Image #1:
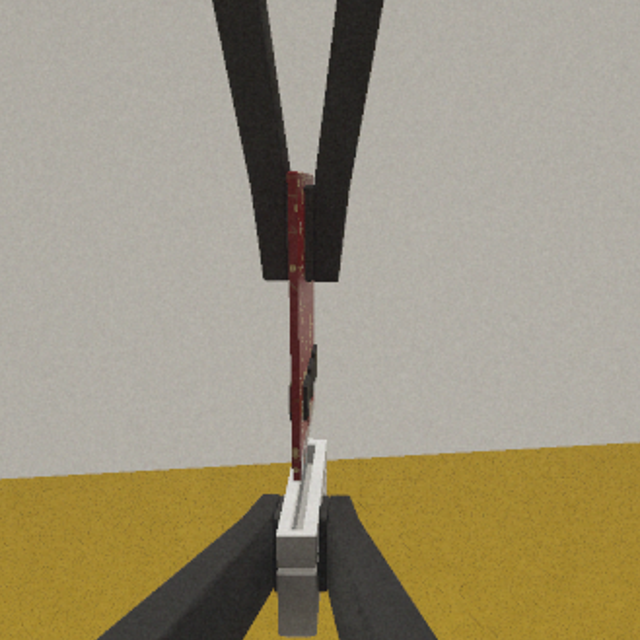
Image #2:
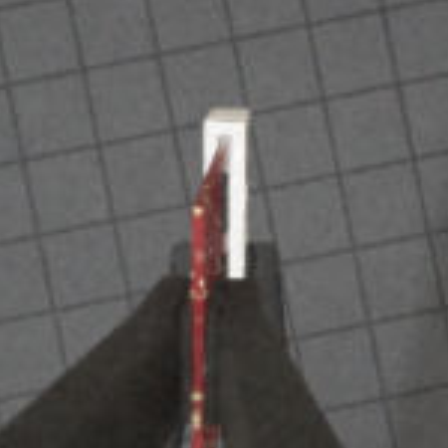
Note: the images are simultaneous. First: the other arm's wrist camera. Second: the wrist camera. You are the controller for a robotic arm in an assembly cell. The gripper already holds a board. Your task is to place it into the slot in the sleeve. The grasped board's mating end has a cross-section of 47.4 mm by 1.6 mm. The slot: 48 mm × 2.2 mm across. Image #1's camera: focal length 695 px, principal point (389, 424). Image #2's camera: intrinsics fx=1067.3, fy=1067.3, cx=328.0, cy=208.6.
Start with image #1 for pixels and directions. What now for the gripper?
It's lined up and straight, so push it straight in.
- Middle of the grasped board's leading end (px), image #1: (305, 438)
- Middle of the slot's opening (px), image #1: (305, 479)
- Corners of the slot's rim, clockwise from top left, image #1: (307, 442), (315, 442), (303, 529), (291, 529)
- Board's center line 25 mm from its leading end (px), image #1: (303, 328)
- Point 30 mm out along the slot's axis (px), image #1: (304, 351)
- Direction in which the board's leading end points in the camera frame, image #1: [-0.03, 0.94, 0.33]
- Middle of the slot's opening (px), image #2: (223, 258)
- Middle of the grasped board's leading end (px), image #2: (221, 271)
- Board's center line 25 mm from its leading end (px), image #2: (212, 311)
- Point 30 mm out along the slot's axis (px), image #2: (214, 302)
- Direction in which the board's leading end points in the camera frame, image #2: [-0.04, -0.20, 0.98]
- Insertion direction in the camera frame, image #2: [-0.04, -0.20, 0.98]
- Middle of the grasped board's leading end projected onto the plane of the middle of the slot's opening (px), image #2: (223, 258)
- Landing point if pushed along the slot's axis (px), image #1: (305, 479)
